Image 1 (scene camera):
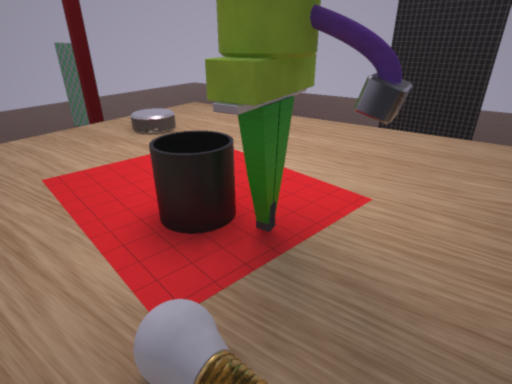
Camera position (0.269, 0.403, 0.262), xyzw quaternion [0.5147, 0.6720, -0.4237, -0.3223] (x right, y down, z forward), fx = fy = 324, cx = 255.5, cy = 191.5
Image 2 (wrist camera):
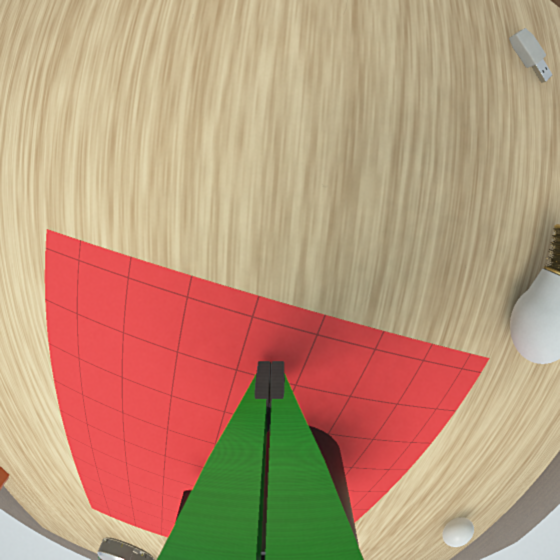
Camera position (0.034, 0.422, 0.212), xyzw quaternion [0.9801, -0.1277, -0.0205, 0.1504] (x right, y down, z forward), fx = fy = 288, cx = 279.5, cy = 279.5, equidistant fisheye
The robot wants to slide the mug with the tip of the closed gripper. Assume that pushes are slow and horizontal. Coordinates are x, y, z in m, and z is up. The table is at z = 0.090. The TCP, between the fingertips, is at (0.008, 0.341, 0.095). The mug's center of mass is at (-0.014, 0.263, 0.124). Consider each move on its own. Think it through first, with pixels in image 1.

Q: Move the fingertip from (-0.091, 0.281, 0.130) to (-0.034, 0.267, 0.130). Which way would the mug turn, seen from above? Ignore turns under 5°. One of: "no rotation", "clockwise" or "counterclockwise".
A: Center of mass: (197, 182)
Path: (237, 155) to (208, 170)
Looking along the push, its line passes 0.001 m right of the center of mass.
That leaves almost no lever to turn it.
Answer: no rotation

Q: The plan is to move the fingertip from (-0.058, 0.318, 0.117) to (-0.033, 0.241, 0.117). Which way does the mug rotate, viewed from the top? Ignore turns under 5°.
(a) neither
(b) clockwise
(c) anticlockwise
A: Center of mass: (197, 182)
Path: (259, 177) to (187, 179)
Looking along the push, its line passes 0.025 m right of the center of mass.
Pushing on the right turns it counterclockwise.
Answer: c

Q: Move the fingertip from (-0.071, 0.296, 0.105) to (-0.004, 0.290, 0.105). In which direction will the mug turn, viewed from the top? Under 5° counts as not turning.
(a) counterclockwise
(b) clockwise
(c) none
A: Center of mass: (197, 182)
Path: (244, 181) to (220, 205)
Looking along the push, its line passes 0.028 m left of the center of mass.
Pushing on the left turns it clockwise.
Answer: b

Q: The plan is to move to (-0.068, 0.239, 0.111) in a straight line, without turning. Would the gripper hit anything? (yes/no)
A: Path of the gripper's tip: (265, 227) to (199, 172)
Height above the table: 0.005 m to 0.021 m
After 0.033 m, a finger hits the mug at (223, 148).
Answer: yes

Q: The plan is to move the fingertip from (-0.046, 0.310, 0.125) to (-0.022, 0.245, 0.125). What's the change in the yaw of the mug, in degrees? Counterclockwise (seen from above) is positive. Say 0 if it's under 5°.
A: Center of mass: (197, 182)
Path: (249, 174) to (185, 176)
Looking along the push, its line passes 0.013 m right of the center of mass.
Pushing on the right turns it counterclockwise.
Answer: 27

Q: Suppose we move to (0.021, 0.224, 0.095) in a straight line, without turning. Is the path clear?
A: Path of the gripper's tip: (265, 227) to (150, 218)
Height above the table: 0.005 m to 0.005 m
After 0.033 m, a finger hits the mug at (221, 149).
Answer: No.

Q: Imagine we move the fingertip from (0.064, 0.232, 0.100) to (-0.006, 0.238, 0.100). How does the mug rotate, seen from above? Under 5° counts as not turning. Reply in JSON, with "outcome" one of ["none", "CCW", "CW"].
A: Center of mass: (197, 182)
Path: (131, 237) to (175, 203)
Looking along the push, its line passes 0.024 m left of the center of mass.
Pushing on the left turns it clockwise.
Answer: {"outcome": "CW"}

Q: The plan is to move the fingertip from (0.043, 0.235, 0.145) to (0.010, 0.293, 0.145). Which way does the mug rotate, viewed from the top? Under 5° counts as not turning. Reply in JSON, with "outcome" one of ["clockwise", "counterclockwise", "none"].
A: Center of mass: (197, 182)
Path: (140, 182) to (214, 175)
Looking along the push, its line passes 0.036 m right of the center of mass.
Pushing on the right turns it counterclockwise.
Answer: {"outcome": "counterclockwise"}
